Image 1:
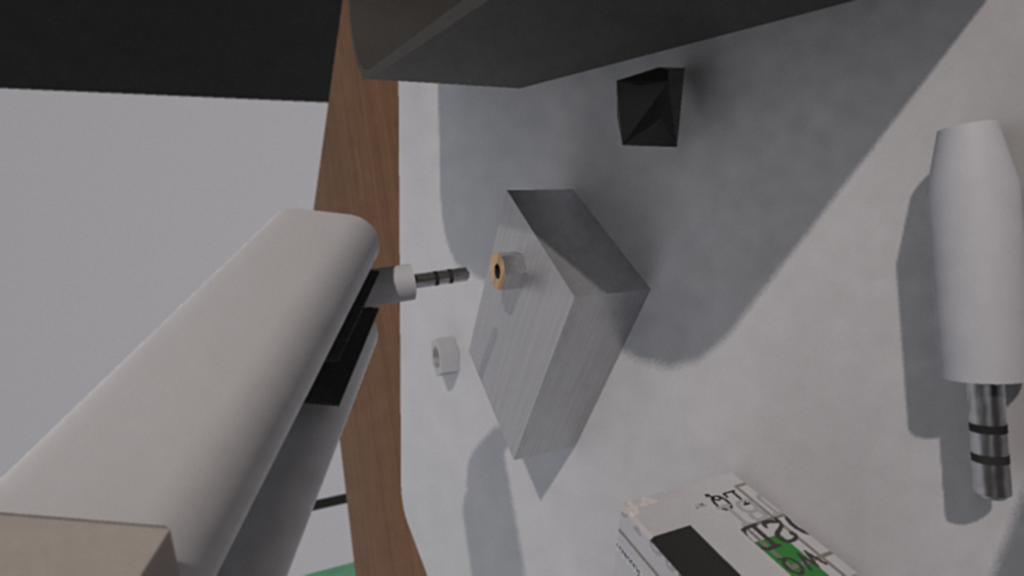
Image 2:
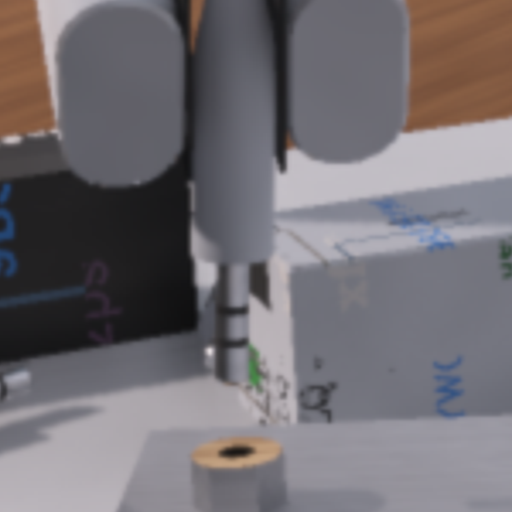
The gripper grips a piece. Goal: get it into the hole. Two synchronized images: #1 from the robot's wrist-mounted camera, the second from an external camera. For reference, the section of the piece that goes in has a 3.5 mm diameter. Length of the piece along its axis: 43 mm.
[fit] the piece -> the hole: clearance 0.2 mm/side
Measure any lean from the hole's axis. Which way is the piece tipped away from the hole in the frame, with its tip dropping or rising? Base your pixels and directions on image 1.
rising
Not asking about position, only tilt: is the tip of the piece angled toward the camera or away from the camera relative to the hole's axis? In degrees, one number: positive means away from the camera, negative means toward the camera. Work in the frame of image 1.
-2
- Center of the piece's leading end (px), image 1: (468, 273)
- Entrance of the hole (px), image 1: (497, 271)
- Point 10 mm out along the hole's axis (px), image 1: (459, 274)
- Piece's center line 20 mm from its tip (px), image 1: (385, 285)
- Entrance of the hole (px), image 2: (236, 452)
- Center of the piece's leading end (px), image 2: (232, 382)
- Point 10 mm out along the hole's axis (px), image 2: (230, 362)
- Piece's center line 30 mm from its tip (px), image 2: (234, 104)
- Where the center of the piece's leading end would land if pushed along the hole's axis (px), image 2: (236, 452)
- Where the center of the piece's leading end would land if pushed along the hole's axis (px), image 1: (497, 271)
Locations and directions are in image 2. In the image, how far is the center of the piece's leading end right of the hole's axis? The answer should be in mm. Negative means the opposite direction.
0.0
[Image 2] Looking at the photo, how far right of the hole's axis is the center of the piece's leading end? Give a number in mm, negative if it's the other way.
0.0
